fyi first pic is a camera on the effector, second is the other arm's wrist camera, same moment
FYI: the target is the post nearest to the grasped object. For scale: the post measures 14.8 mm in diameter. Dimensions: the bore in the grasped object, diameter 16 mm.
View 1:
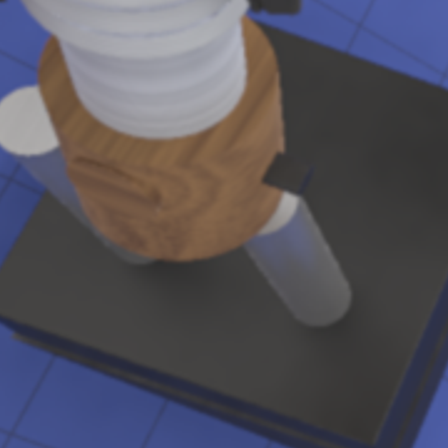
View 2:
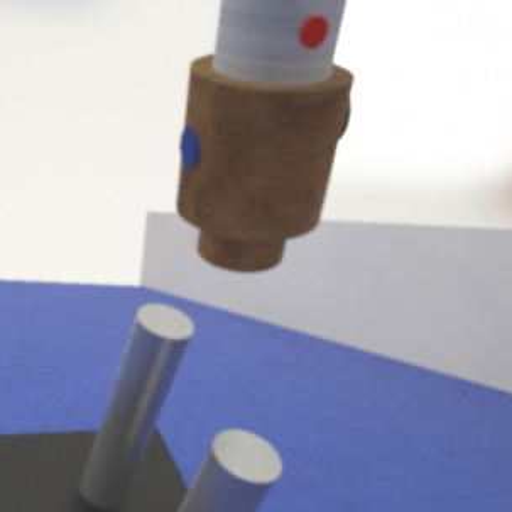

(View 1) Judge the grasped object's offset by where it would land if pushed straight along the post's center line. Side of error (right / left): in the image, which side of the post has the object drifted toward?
Left
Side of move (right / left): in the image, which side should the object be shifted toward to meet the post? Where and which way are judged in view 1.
Right
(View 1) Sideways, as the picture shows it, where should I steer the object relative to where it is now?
Further right
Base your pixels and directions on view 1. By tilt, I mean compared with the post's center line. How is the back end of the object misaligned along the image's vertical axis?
Tilted up
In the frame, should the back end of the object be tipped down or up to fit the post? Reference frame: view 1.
down
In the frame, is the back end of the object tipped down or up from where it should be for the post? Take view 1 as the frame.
up
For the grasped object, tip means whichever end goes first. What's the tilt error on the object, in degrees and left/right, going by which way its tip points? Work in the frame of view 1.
8° left
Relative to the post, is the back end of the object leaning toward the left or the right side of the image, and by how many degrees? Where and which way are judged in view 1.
Toward the right side, 8 degrees
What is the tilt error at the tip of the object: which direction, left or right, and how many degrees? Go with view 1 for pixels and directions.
Left, 8°
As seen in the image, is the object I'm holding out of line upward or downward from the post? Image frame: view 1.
downward
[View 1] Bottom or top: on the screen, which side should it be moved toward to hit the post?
top
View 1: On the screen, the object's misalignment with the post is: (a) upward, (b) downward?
(b) downward
